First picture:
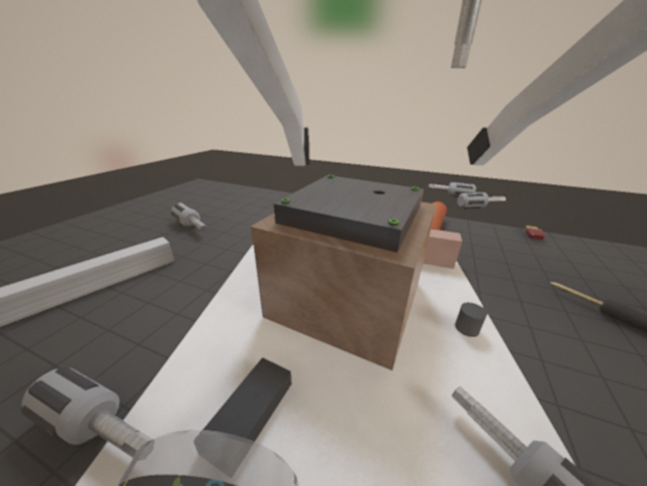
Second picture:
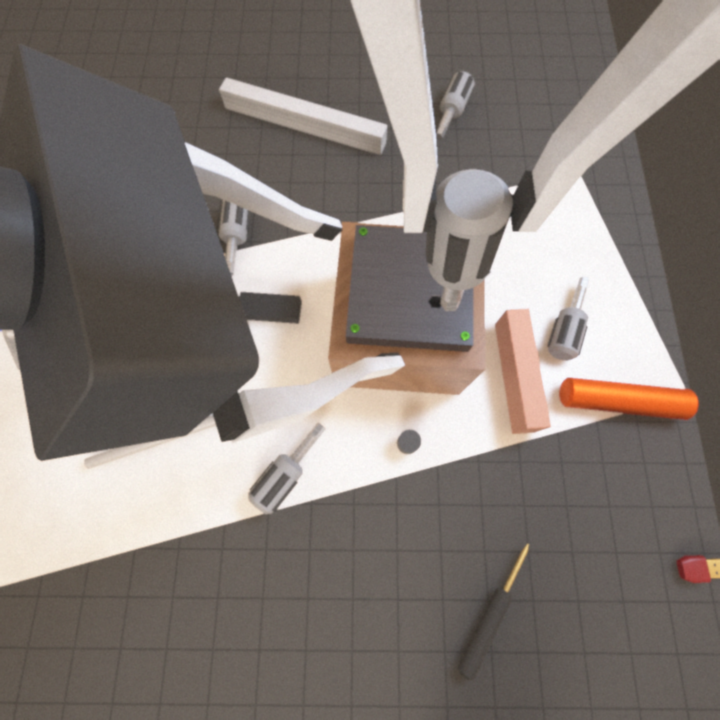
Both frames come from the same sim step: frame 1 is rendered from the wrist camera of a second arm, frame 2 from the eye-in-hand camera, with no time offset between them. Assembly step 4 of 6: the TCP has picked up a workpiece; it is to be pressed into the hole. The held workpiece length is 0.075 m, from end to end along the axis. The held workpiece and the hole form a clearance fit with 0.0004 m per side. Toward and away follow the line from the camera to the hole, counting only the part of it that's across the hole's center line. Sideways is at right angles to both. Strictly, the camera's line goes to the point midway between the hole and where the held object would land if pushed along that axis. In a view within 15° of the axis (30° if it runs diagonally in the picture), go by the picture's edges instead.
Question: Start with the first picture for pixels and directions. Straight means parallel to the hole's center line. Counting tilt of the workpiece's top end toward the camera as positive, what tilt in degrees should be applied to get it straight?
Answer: -5.6°
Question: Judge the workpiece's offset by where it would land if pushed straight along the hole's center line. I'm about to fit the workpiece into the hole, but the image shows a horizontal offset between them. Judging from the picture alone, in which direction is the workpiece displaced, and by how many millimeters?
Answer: Right, 34 mm.
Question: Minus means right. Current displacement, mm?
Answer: -34 mm
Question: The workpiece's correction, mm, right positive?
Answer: -34 mm
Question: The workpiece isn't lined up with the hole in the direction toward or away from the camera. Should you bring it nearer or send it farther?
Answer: Farther
